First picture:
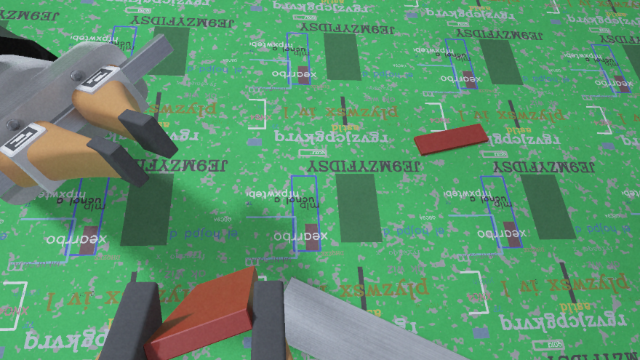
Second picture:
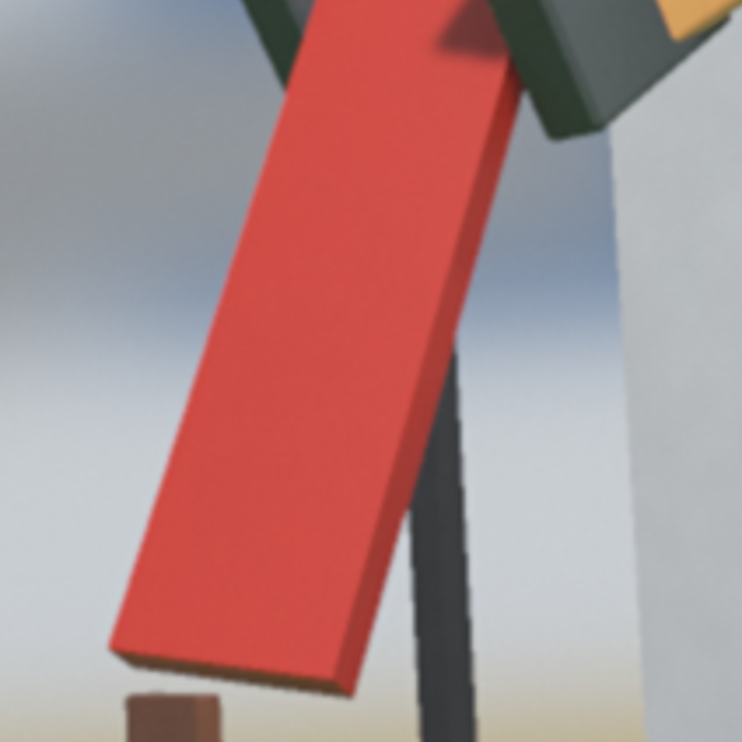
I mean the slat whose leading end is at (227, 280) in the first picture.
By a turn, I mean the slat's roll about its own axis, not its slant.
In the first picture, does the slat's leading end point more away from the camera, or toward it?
away
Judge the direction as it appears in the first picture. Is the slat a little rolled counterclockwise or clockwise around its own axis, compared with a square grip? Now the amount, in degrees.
counterclockwise, 19°
